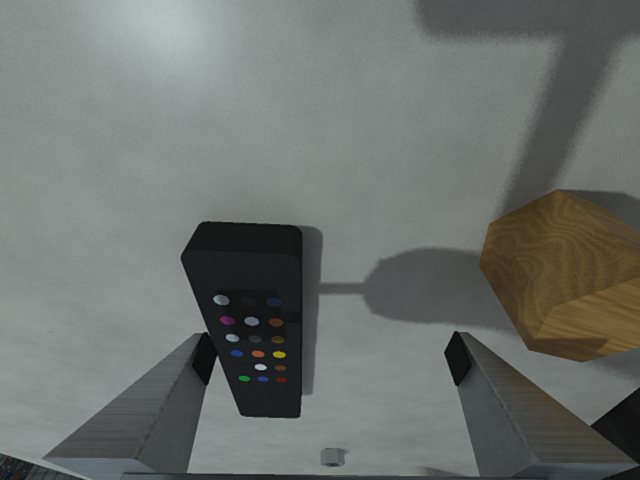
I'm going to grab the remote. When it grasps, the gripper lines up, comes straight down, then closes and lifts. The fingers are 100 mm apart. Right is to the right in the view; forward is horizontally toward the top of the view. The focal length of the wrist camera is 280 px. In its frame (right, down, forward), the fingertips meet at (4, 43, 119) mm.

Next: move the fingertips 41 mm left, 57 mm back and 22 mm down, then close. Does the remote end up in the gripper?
Yes.
